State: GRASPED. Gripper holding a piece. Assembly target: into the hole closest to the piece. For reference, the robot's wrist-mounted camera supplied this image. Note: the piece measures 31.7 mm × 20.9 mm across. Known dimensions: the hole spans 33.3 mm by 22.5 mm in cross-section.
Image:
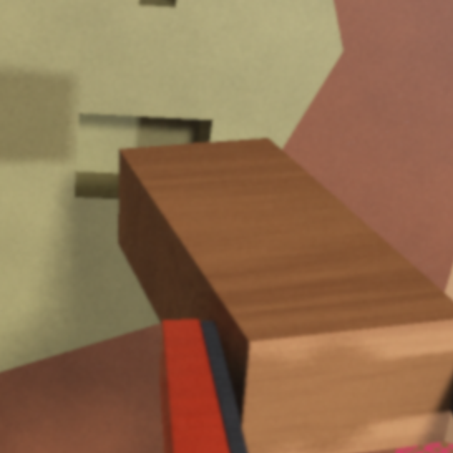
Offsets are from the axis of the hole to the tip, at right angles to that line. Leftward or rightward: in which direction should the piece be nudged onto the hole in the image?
Leftward
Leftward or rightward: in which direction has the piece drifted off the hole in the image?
Rightward
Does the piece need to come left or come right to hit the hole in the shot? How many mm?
Left, 9.2 mm
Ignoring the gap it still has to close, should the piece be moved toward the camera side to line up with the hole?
No
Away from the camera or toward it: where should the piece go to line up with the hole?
Away from it
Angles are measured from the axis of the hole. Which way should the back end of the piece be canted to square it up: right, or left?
It should be canted left.
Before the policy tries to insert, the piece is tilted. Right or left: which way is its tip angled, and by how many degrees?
Left, 10 degrees
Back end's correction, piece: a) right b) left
b
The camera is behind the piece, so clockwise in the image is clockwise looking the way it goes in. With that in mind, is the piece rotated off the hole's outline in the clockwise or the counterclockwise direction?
It's rotated off in the counterclockwise direction.
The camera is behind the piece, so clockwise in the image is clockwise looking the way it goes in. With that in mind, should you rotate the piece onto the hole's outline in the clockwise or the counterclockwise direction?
Rotate it in the clockwise direction.
